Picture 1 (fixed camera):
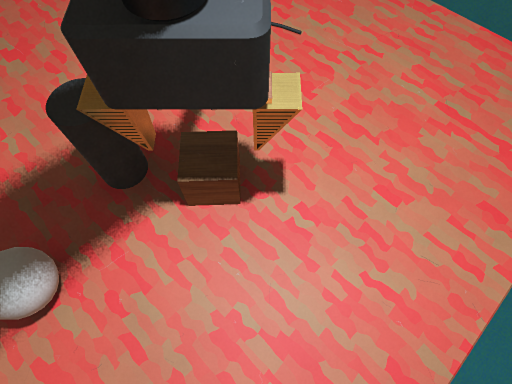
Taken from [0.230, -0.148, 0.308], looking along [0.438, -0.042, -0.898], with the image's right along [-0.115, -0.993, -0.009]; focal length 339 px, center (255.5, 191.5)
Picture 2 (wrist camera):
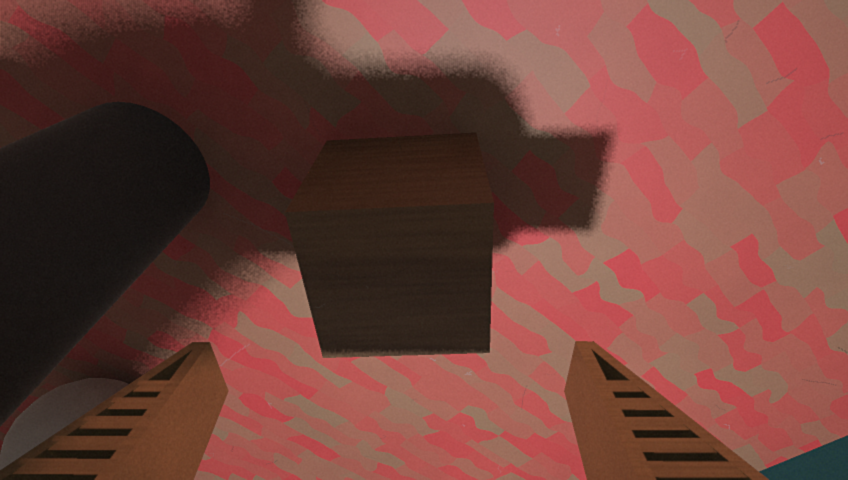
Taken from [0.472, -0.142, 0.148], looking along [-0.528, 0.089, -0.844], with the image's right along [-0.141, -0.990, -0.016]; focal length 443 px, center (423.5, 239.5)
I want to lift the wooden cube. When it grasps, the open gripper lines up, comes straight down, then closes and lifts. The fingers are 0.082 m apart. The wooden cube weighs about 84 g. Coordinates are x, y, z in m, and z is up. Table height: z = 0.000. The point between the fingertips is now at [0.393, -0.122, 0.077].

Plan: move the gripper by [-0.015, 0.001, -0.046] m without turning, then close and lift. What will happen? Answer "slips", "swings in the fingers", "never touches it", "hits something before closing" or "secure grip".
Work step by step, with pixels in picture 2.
Open fingertips: [288, 294] and [529, 293]
Their height above the table: 0.031 m
Way in: clear.
The fingers overlap it by 0.021 m from their tips.
Width at the pads: 0.052 m
Once gripped, the pads press on it head-on.
Weight: about 84 g
Center of mass: [403, 239], 0.021 m horizontally from the middle of where it's gripped
The pads can hold that.
Answer: secure grip

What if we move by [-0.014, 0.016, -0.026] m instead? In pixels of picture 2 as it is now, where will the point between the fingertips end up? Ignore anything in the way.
[355, 336]

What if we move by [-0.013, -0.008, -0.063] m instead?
[434, 256]

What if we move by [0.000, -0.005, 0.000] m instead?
[412, 365]

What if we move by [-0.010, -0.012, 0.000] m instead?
[447, 390]

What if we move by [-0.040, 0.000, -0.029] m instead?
[420, 380]

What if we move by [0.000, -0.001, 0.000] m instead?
[397, 366]
